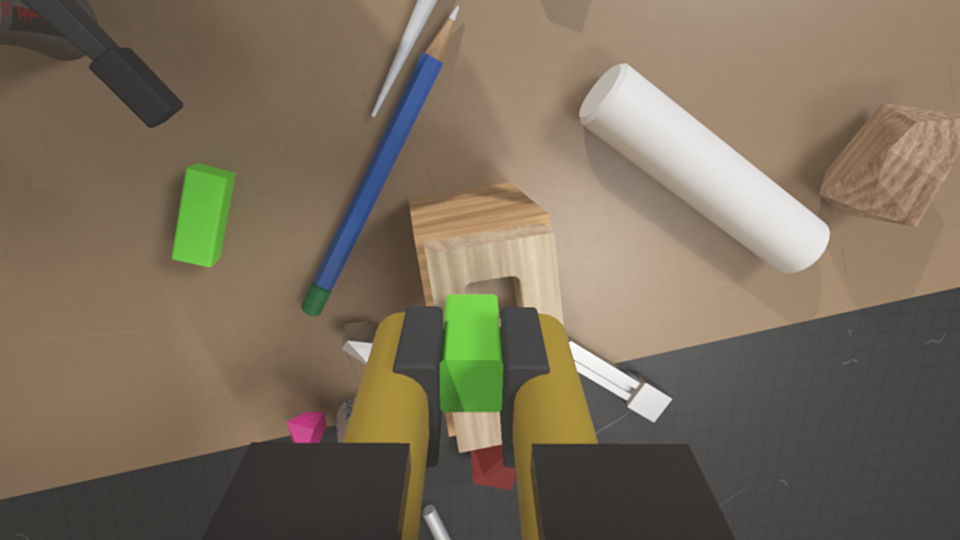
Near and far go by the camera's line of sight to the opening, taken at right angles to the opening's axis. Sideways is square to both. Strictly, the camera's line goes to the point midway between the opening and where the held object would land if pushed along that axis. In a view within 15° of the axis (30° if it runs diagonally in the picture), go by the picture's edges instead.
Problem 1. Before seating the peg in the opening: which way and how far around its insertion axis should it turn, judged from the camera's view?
counterclockwise 8°
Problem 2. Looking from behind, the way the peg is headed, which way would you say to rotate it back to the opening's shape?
Counterclockwise.
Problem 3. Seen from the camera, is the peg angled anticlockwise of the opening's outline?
No
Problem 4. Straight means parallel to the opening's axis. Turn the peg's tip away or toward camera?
away
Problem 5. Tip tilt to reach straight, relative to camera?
4° away from the camera.
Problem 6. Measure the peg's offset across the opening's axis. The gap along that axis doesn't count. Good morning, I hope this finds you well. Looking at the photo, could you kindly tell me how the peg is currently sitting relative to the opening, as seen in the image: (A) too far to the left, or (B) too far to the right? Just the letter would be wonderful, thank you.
A
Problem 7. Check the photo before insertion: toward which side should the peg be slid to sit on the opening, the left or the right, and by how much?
The right, 6.5 mm
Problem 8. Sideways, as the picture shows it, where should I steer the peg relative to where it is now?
Further right
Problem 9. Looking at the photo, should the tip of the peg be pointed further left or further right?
It should be pointed further left.
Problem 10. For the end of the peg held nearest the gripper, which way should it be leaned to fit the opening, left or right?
right
